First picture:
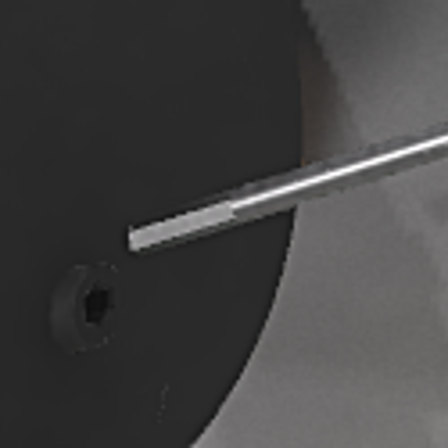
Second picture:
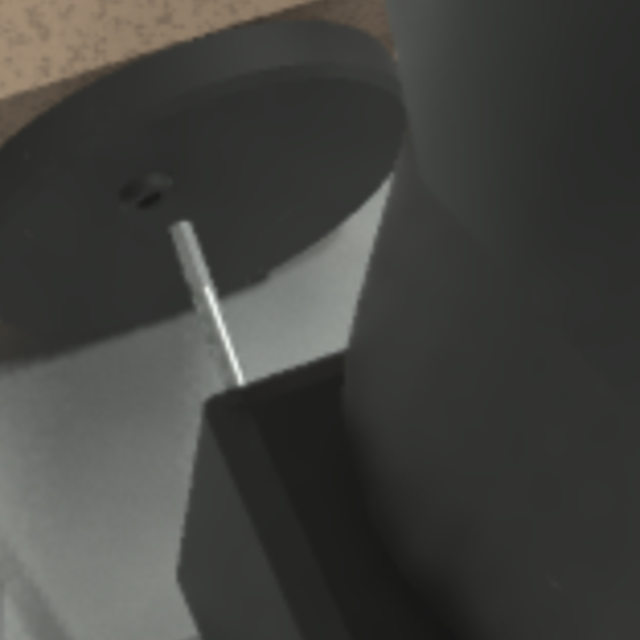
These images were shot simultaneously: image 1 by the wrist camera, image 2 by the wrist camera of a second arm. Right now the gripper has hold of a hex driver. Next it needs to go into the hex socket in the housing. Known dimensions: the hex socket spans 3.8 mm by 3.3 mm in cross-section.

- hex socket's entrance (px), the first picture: [99, 304]
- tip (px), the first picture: [134, 238]
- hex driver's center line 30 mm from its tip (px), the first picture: [440, 142]
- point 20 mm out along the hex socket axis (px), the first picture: [293, 272]
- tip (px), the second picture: [177, 223]
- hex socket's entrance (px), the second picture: [150, 201]
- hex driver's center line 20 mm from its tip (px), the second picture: [226, 356]
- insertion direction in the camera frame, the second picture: [-0.35, -0.83, 0.43]
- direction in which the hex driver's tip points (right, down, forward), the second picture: [-0.33, -0.92, 0.21]
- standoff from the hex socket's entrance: 2 mm
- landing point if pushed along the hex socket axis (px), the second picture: [170, 208]
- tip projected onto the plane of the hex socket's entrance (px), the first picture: [111, 242]
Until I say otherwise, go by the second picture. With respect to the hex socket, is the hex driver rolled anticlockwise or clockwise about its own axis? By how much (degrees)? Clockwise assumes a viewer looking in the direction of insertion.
Unclear from this view: probably between 11° clockwise and 20° anticlockwise. I'd look again from closer, or from another side.
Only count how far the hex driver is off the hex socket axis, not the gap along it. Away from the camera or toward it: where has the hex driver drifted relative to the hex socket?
Away from it
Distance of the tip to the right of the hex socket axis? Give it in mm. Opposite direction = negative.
2
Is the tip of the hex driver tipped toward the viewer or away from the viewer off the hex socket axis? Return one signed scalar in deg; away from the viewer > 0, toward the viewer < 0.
-14
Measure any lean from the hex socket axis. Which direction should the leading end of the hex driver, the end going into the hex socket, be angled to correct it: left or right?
left
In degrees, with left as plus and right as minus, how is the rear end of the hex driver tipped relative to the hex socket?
+4°
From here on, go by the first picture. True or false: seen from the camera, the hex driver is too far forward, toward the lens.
False
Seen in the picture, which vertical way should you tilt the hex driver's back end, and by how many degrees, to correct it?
Down, 9°
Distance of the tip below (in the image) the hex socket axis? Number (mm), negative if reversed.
-6
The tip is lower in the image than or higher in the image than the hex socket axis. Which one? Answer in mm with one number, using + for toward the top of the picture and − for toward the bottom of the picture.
6
